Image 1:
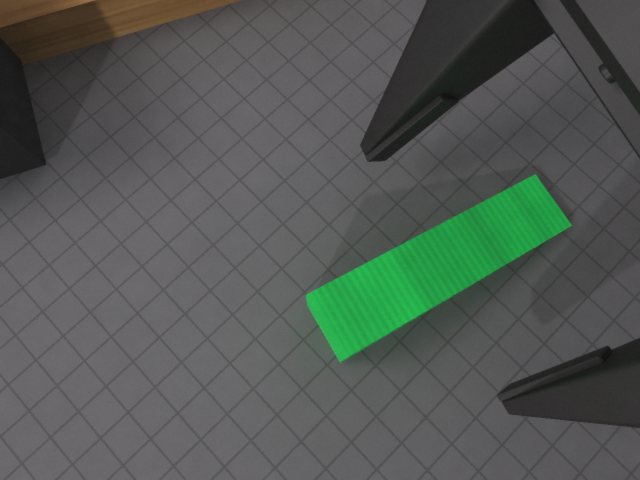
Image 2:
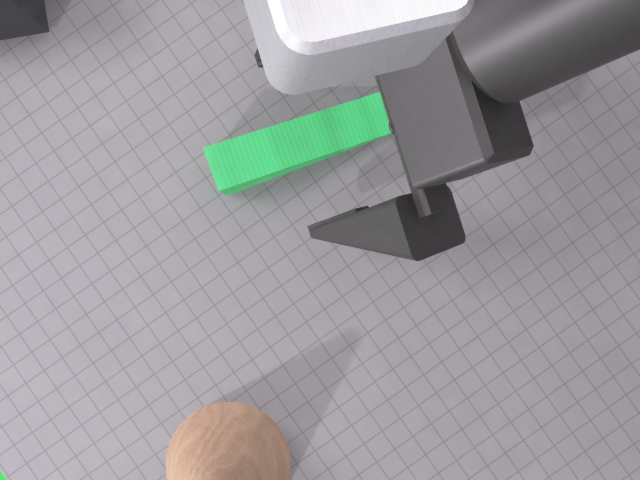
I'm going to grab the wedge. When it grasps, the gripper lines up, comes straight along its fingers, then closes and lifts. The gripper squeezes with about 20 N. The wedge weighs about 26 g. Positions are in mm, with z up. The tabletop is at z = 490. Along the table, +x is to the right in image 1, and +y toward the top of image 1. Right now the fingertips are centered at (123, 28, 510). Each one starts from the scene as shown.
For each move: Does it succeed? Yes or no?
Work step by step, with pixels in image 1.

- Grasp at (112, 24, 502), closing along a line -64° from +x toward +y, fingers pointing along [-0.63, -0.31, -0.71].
Open fingertips: (343, 181) and (463, 402)
Their height above the table: 12 mm
Way in: clear.
The fingers overlap it by 10 mm from their tips.
Width at the pads: 22 mm
Once gripped, the pads press on it head-on.
Weight: about 26 g
Center of mass: (414, 279)
The pads can hold that.
Answer: Yes

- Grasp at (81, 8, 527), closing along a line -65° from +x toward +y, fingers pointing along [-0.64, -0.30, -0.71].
Open fingertips: (241, 200) and (363, 470)
Their height above the table: 37 mm
Way in: clear.
Between the pads: nothing. They close 15 mm to the side of it.
Answer: No

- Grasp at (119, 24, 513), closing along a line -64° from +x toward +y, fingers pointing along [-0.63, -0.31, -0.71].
Open fingertips: (365, 169) and (493, 402)
Their height above the table: 23 mm
Way in: clear.
Between the pads: nothing. They close 4 mm short of it.
Answer: No
